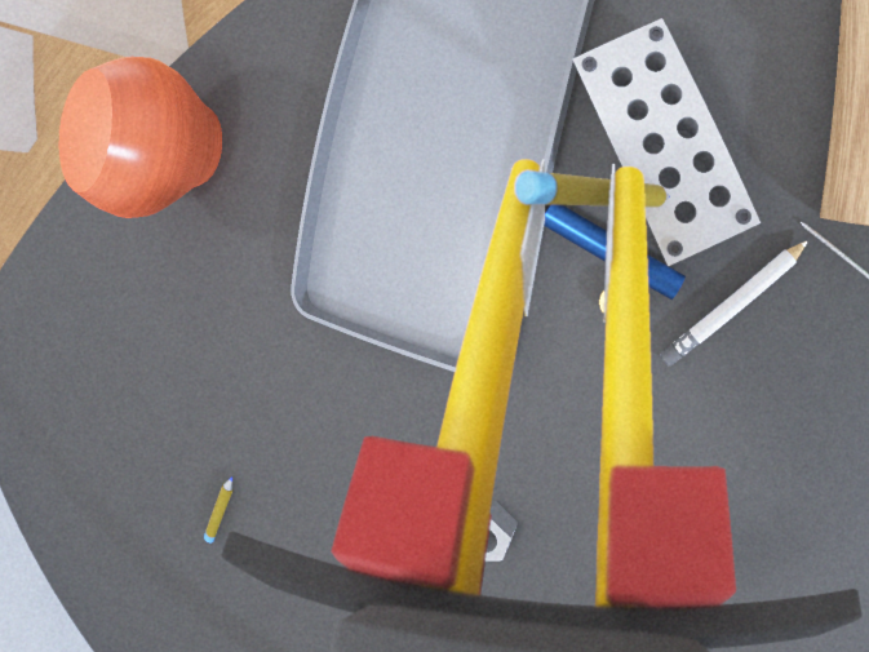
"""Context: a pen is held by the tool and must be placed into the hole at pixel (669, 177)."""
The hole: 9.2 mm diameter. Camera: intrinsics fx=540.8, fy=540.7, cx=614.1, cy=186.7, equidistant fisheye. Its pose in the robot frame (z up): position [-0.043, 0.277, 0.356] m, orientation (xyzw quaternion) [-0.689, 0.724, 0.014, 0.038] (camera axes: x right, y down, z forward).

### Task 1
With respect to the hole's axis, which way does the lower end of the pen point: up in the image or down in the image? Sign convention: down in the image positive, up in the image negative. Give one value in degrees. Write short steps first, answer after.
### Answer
Lower end at (669, 196)
50 mm back along its center line: (603, 192)
If it were straight, that would be at (673, 194)
The difference has a component of 2.7 px up in the image
At about 3.18 px/mm, that's 2.7 / 3.18 = 0.8 mm
Its tail end leans asin(0.8 / 50) = 1° that way, so its lower end points down in the image
=> 1
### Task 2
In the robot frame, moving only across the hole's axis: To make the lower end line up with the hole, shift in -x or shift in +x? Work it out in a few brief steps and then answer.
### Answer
Move right ≈ 0.2 mm, along [-0.05, -1.00, 0.00]
Move down in the image ≈ -7.9 mm, along [-1.00, 0.05, 0.00]
x: 0.2 × -0.05 + -7.9 × -1.0 = 7.9 mm
=> +x
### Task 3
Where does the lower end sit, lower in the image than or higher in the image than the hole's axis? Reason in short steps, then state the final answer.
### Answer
Lower end at (669, 196), hole at (669, 177)
Gap along the axis ≈ 3.3 mm
Pushed straight in, it lands at (669, 196)
Its miss has a component of 19.3 px down in the image
Scale that way ≈ 2.45 px/mm
Offset = 19.3 / 2.45 = 7.9 mm
=> Lower
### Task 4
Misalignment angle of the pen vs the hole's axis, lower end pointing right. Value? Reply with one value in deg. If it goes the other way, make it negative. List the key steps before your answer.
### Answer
Lower end at (669, 196)
50 mm back along its center line: (603, 192)
If it were straight, that would be at (673, 194)
The difference has a component of 70.7 px left
At about 3.18 px/mm, that's 70.7 / 3.18 = 22.2 mm
Its tail end leans asin(22.2 / 50) = 26° that way, so its lower end points right
=> 26
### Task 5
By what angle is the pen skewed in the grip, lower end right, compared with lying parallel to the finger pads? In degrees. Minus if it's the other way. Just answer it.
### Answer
32
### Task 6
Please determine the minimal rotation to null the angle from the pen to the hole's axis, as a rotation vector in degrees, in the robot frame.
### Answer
[26, -2, 0]
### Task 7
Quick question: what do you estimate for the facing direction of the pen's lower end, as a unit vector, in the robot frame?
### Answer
[-0.04, -0.44, -0.90]
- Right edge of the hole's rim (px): (680, 177)
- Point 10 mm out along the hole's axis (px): (670, 176)
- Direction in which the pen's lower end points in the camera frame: [0.51, 0.04, 0.86]
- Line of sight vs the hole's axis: 3°
